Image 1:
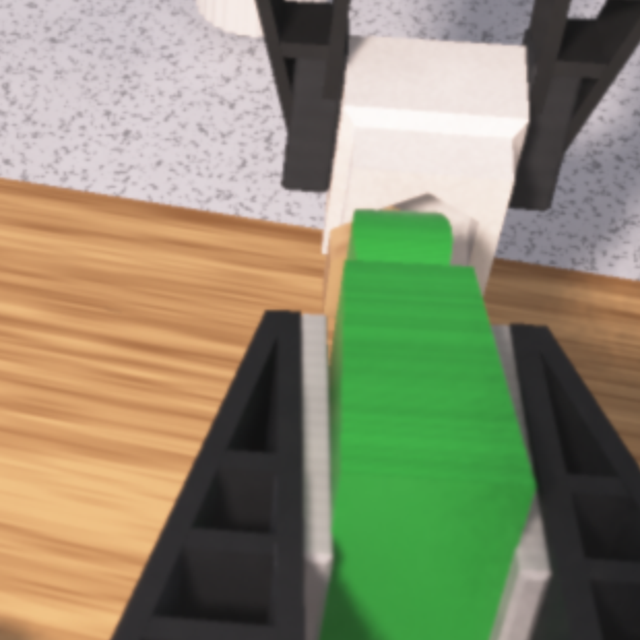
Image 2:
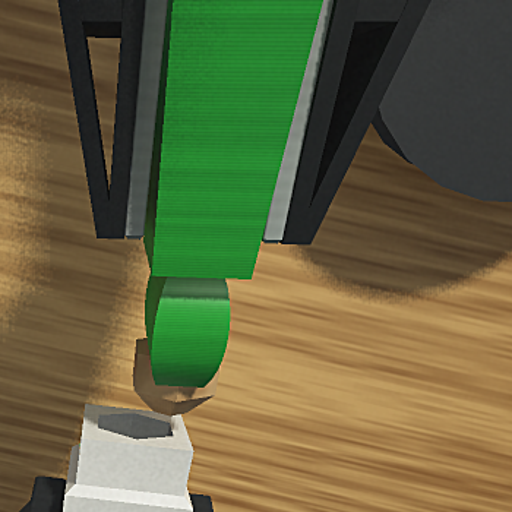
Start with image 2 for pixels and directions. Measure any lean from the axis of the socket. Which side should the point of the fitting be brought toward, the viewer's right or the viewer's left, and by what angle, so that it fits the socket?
The viewer's left, 2°
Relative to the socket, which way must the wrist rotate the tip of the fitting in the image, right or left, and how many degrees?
Left, 2 degrees
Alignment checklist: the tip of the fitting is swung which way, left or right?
right
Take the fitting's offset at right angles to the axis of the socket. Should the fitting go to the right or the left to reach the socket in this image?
The left
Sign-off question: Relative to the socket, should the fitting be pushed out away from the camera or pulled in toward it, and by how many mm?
Out away from the camera, 3.0 mm
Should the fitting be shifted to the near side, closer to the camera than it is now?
No
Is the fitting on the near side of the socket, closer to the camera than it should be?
Yes
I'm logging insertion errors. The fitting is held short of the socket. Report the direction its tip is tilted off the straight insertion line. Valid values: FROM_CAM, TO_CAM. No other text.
FROM_CAM
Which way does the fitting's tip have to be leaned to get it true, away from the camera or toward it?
Toward
